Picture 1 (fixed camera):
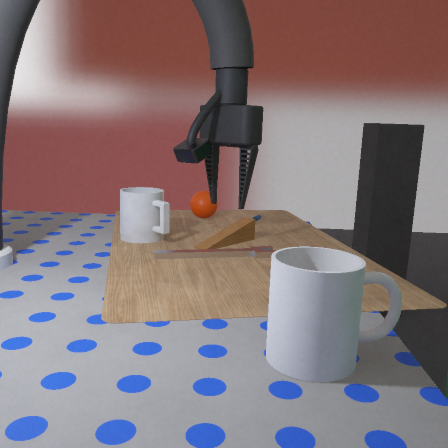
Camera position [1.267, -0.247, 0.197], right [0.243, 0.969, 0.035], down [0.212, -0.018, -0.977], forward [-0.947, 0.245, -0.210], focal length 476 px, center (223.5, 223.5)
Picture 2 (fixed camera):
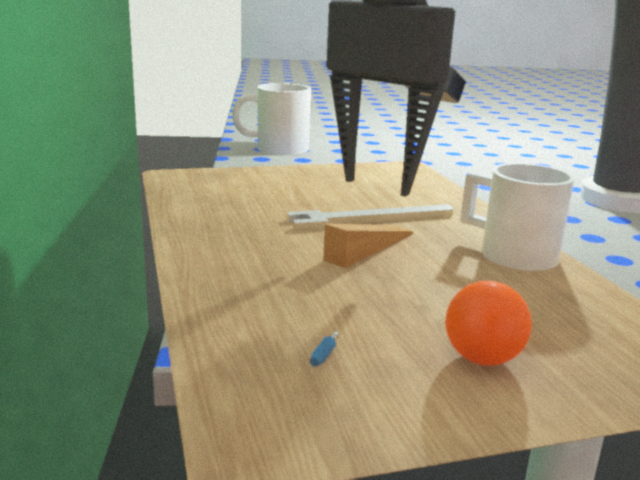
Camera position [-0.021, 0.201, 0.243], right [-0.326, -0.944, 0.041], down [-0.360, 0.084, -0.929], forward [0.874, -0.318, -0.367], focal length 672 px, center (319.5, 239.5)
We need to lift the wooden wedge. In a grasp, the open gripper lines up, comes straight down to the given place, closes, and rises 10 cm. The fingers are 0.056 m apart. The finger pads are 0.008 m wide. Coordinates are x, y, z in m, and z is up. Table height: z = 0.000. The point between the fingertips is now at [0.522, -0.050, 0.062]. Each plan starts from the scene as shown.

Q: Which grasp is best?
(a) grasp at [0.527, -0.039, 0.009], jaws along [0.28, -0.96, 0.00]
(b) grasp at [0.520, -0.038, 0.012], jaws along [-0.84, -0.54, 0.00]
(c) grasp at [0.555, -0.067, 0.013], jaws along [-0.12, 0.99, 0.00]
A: (b)

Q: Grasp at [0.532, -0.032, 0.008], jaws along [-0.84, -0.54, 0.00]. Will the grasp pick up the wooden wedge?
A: Yes

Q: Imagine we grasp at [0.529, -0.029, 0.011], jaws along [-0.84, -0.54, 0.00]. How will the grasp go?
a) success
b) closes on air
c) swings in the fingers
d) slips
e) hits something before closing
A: a

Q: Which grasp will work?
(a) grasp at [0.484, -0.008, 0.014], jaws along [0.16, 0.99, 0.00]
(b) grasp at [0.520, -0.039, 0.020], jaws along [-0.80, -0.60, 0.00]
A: (b)

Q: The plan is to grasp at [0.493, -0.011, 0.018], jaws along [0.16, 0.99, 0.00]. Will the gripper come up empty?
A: Yes.

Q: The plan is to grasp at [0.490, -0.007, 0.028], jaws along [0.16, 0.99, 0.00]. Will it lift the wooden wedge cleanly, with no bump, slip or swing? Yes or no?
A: No

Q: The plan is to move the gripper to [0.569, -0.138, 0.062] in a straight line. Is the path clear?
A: Yes

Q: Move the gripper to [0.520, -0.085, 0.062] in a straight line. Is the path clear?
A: Yes

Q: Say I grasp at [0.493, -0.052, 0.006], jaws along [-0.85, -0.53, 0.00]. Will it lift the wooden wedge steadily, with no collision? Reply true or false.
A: false

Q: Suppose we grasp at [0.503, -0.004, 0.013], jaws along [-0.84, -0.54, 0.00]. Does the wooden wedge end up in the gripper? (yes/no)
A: yes
